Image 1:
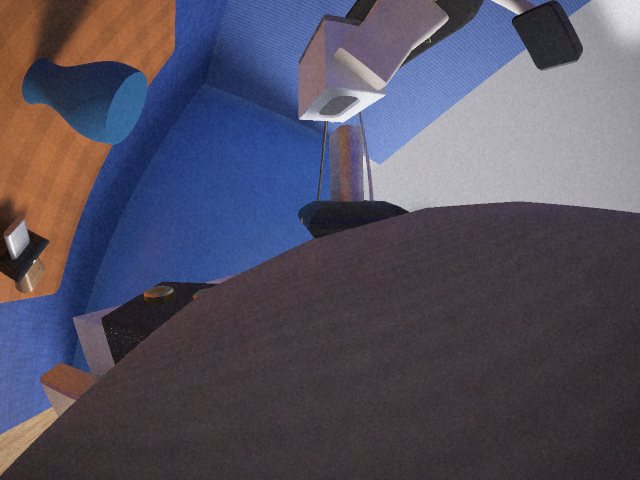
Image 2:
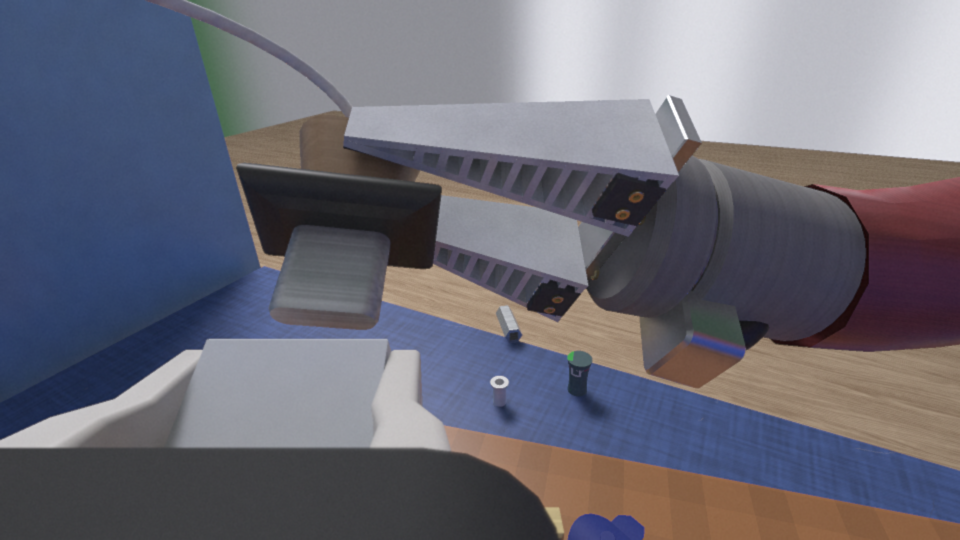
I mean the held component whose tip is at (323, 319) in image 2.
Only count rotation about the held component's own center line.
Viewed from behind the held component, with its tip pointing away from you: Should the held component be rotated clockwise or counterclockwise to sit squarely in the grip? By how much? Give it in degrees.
8 deg counterclockwise

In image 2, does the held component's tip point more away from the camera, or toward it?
Toward

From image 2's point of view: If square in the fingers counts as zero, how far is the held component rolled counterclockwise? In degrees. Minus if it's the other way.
8

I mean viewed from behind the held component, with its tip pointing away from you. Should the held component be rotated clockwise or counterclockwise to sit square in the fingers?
Counterclockwise

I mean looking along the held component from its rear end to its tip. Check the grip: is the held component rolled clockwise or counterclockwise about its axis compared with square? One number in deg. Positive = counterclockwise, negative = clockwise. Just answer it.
-8
